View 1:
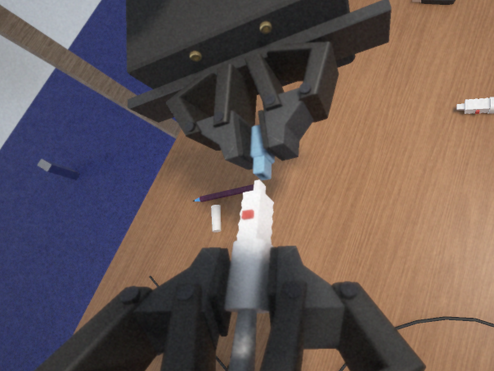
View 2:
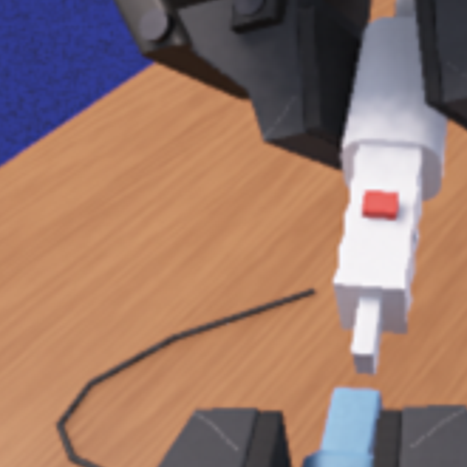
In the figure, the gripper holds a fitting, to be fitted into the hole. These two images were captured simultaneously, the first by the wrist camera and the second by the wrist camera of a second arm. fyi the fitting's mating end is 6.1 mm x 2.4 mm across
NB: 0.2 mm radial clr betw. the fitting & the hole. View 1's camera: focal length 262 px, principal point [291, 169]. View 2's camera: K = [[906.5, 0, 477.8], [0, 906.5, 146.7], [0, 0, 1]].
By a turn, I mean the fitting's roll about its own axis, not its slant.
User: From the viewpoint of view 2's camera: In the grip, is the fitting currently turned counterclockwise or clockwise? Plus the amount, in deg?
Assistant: clockwise, 22°
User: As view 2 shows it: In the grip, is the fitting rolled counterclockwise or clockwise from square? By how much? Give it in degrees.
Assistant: clockwise, 22°
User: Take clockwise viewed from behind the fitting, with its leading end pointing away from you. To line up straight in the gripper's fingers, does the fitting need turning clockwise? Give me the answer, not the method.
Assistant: yes
